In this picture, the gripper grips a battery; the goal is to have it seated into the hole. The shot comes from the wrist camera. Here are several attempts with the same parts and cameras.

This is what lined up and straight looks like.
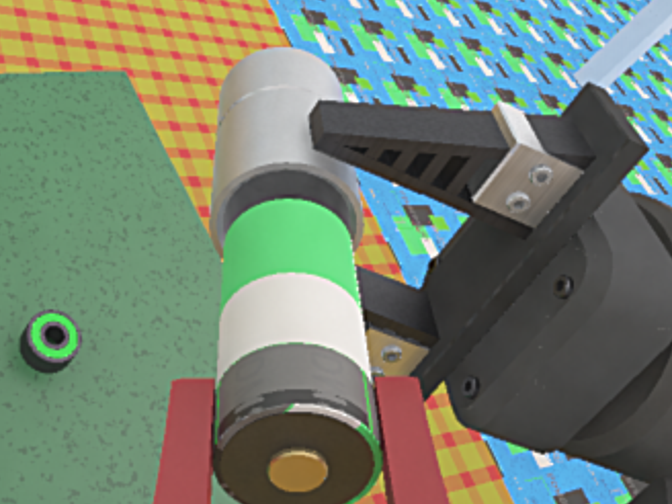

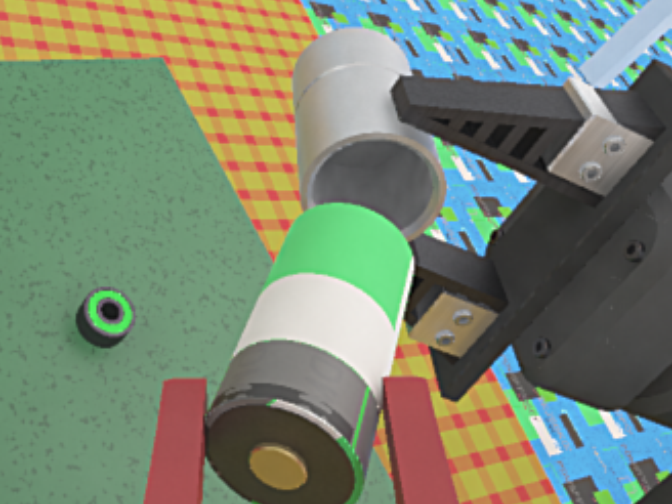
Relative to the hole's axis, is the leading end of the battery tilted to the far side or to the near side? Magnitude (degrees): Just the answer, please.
4 deg to the far side

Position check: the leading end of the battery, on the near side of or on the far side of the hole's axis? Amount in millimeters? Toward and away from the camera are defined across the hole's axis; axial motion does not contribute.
2.1 mm to the near side

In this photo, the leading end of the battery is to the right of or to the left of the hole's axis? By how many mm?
7.1 mm left
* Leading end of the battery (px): (348, 255)
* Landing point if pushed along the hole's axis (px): (340, 191)
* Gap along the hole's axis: 21.4 mm

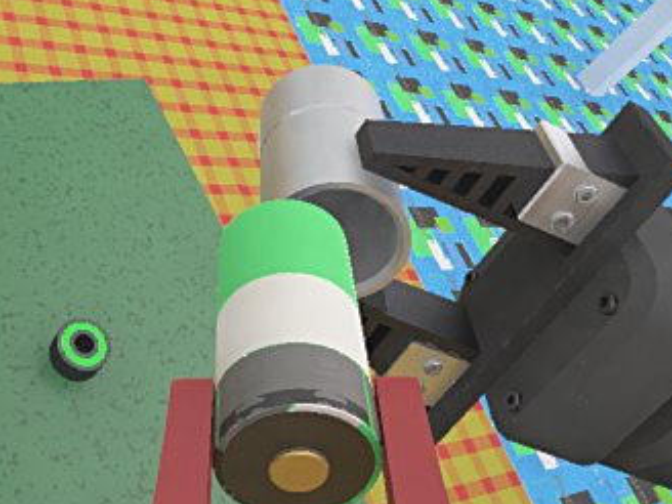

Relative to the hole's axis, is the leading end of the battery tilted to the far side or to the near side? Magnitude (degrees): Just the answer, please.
0 deg

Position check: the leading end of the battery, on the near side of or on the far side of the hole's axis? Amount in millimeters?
6.6 mm to the near side

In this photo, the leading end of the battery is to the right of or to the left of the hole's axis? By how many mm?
11.2 mm left
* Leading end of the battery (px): (282, 250)
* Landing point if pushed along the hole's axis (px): (281, 223)
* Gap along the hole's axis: 8.7 mm

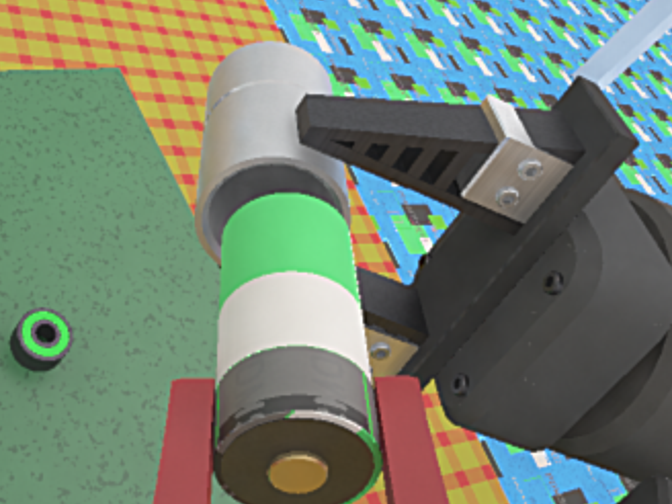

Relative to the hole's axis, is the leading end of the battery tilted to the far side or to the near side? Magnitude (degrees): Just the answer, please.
3 deg to the near side

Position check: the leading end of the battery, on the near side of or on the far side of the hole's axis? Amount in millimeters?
0.5 mm to the far side

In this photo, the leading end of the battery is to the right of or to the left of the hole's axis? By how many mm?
2.6 mm right
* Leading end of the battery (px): (286, 242)
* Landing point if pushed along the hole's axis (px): (285, 223)
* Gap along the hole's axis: 6.0 mm

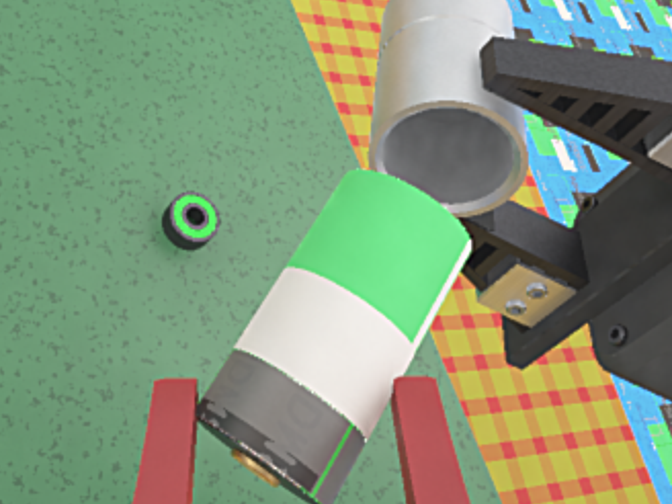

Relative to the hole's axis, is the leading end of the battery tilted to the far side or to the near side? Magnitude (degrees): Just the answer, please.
20 deg to the near side

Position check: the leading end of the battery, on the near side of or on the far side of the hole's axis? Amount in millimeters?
8.7 mm to the near side

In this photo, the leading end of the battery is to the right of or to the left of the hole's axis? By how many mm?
7.5 mm left
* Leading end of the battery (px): (406, 212)
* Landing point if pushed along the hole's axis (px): (410, 128)
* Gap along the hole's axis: 23.8 mm

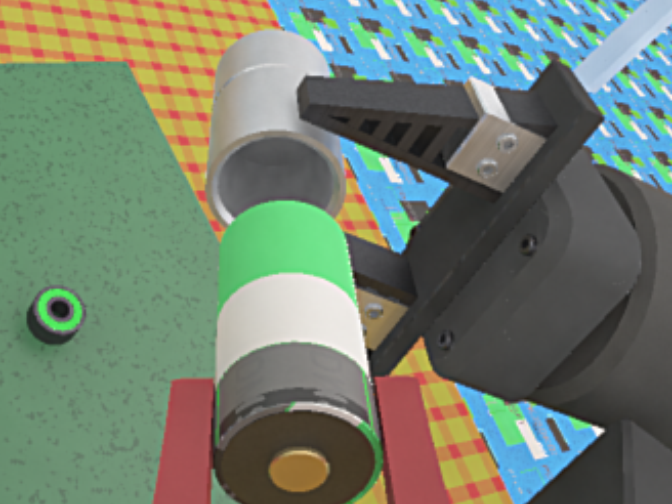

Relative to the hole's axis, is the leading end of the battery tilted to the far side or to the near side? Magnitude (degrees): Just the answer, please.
1 deg to the far side

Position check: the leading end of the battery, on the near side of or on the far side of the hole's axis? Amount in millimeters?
3.1 mm to the near side

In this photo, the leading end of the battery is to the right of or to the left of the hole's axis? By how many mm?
1.1 mm right
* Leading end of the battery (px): (283, 251)
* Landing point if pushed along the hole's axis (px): (280, 178)
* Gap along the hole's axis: 25.4 mm

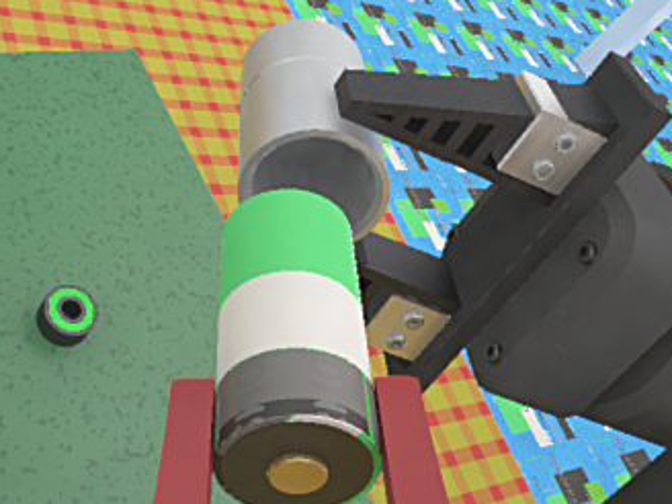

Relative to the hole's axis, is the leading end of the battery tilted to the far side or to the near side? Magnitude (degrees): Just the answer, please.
4 deg to the near side

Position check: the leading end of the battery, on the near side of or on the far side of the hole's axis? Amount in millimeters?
0.9 mm to the far side

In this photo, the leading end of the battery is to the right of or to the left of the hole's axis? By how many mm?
6.2 mm left
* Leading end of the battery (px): (286, 237)
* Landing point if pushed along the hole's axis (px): (284, 198)
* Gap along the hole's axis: 12.6 mm

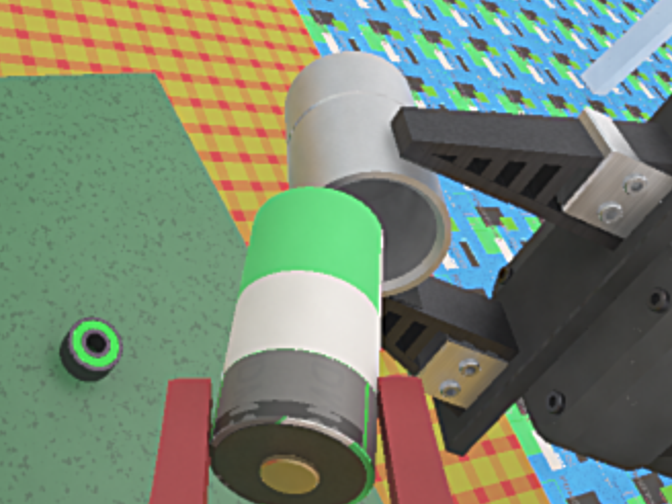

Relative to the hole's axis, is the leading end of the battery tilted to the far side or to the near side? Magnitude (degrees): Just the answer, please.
6 deg to the near side

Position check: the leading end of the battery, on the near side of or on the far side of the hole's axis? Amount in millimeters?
4.4 mm to the near side

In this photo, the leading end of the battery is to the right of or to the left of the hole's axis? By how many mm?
10.7 mm left
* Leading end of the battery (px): (317, 234)
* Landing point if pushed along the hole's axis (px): (316, 226)
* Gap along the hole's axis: 2.3 mm
